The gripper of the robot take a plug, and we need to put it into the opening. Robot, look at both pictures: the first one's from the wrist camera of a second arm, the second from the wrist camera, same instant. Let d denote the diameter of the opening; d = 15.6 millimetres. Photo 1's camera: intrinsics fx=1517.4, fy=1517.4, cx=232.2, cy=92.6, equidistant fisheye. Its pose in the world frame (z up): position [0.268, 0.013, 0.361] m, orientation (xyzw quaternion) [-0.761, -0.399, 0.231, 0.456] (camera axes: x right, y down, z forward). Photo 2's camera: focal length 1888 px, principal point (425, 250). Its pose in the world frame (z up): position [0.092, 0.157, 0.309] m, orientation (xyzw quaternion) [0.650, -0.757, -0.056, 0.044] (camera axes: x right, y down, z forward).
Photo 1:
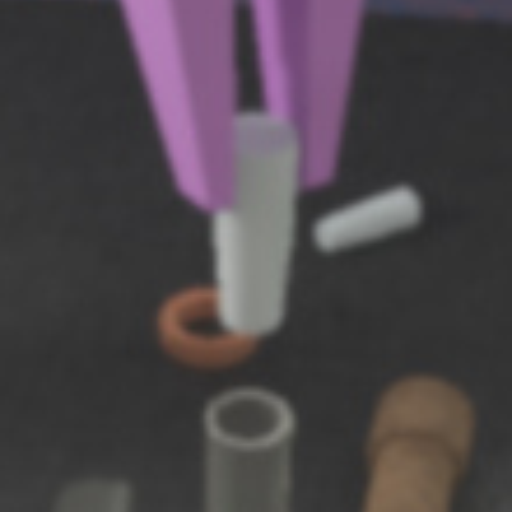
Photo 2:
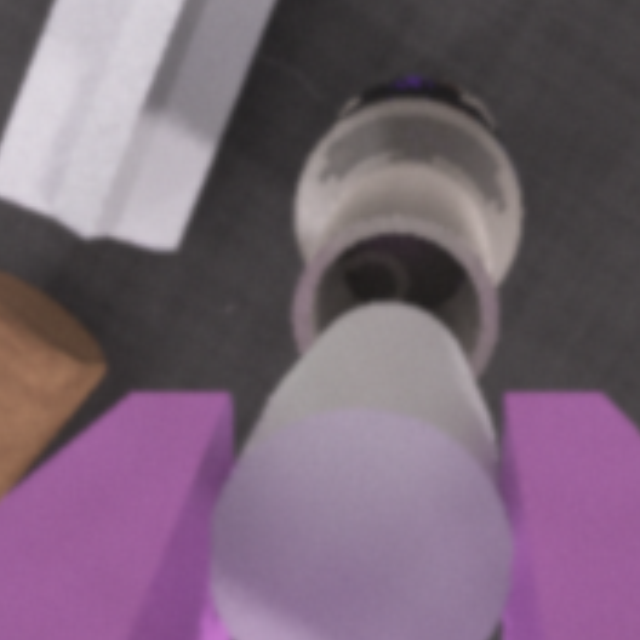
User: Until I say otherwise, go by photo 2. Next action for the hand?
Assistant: It's lined up and straight, so push it straight in.

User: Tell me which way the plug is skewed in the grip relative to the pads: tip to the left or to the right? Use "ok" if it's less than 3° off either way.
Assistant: ok
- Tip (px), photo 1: (251, 316)
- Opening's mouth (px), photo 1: (248, 418)
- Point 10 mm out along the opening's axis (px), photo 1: (249, 383)
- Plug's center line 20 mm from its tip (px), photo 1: (253, 237)
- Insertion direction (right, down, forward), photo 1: [-0.01, 0.88, 0.48]
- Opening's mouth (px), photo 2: (395, 317)
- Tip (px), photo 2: (387, 381)
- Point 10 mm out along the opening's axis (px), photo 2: (393, 337)
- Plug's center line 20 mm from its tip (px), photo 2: (377, 446)
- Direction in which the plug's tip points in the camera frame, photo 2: [0.01, -0.14, 0.99]
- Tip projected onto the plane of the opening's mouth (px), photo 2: (395, 316)
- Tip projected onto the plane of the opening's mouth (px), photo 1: (248, 418)

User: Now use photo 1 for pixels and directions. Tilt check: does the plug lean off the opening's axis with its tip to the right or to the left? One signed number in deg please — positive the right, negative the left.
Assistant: 0
